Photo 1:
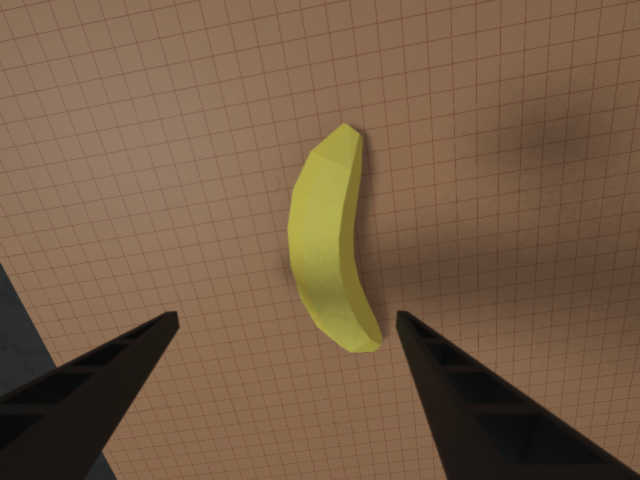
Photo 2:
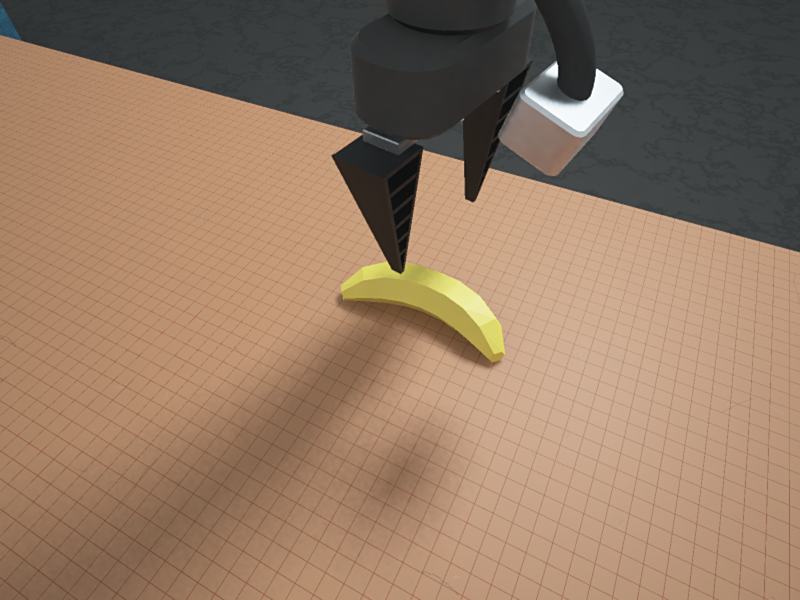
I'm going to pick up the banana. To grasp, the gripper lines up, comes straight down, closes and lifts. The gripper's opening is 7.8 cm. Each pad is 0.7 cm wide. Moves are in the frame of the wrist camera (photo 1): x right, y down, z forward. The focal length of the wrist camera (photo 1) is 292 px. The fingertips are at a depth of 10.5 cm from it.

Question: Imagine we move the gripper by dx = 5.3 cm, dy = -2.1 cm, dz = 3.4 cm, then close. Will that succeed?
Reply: No

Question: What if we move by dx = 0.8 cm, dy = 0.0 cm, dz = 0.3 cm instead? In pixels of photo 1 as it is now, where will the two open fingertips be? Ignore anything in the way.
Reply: (202, 317) and (415, 317)

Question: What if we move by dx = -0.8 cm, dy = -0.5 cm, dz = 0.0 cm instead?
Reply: (155, 304) and (373, 303)
